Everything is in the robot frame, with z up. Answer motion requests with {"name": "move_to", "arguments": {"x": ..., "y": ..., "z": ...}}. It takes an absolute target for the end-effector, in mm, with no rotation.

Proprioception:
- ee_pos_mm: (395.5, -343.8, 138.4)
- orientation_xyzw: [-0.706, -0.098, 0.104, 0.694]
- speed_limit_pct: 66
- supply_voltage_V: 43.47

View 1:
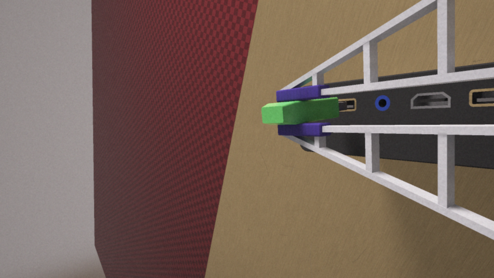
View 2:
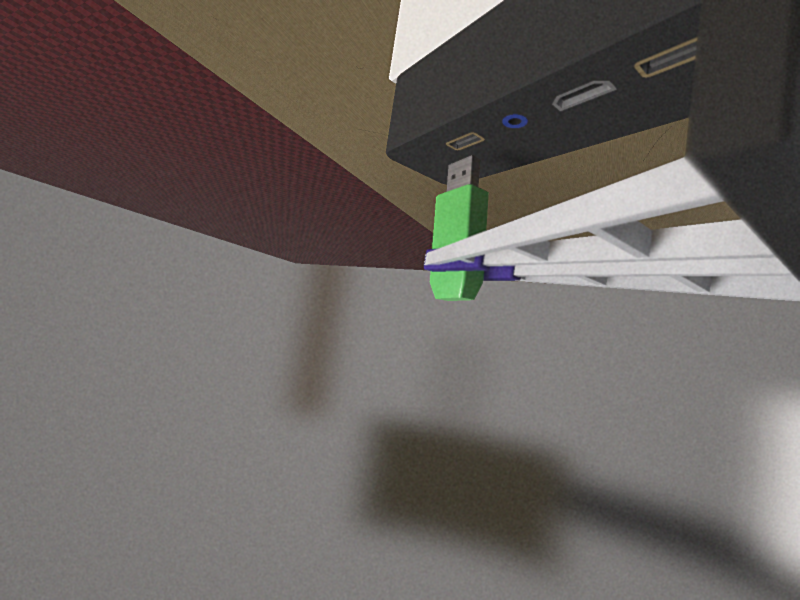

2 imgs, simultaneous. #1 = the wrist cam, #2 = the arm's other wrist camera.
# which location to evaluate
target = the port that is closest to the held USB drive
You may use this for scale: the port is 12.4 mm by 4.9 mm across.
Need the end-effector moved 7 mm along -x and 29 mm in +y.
{"name": "move_to", "arguments": {"x": 388.5, "y": -314.8, "z": 138.4}}
